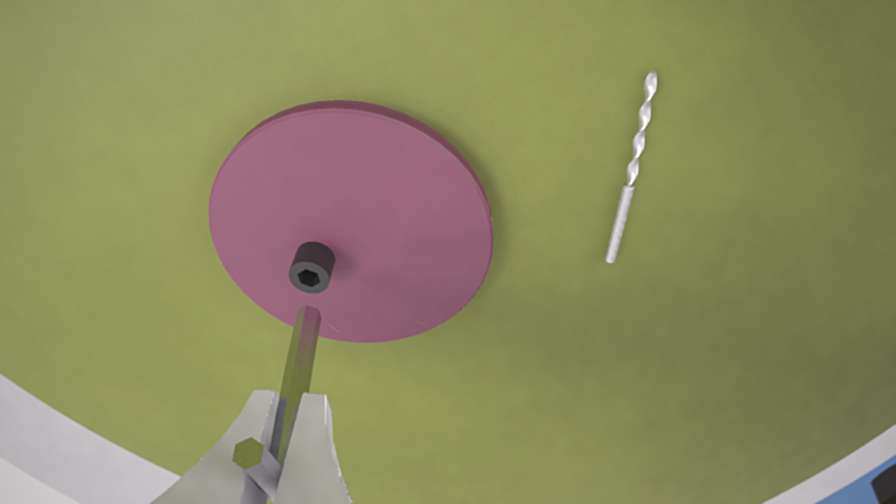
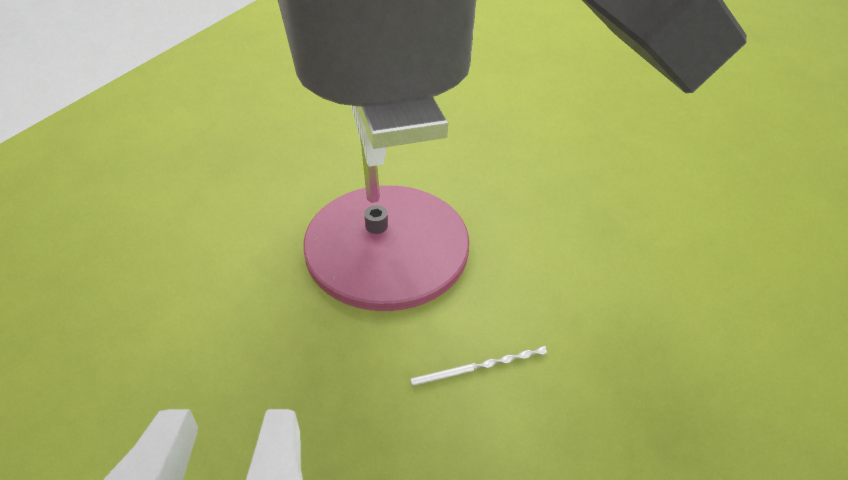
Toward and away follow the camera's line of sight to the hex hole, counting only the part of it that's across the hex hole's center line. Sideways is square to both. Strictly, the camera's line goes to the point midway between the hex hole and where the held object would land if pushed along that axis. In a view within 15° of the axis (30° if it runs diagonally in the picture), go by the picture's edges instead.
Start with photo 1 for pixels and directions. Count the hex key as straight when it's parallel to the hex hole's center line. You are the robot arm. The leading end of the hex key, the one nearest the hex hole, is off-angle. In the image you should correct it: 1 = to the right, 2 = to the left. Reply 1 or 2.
1
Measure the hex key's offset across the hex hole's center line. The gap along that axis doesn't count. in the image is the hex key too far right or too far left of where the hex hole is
too far right
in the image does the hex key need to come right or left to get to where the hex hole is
left
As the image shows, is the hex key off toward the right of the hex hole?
Yes
